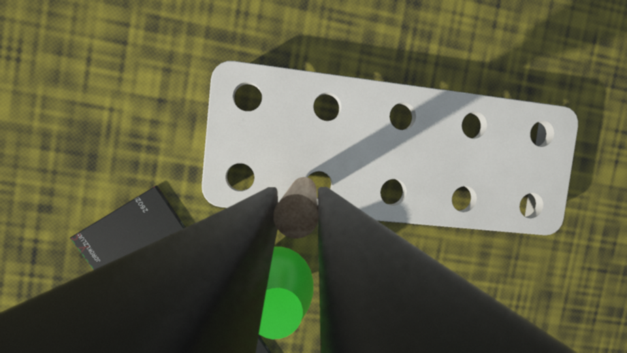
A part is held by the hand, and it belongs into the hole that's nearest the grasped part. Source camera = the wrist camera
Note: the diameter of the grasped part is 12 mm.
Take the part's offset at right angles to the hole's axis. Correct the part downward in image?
No

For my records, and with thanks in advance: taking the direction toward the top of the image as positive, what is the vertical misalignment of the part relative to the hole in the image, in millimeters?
-1.6 mm

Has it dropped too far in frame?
Yes

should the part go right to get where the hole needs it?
yes

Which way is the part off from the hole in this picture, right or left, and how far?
Left, 7.9 mm

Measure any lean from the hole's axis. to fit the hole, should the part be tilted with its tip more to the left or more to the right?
left

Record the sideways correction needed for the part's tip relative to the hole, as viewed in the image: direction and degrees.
Left, 6°

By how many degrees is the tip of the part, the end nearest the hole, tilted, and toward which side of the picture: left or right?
6° to the right
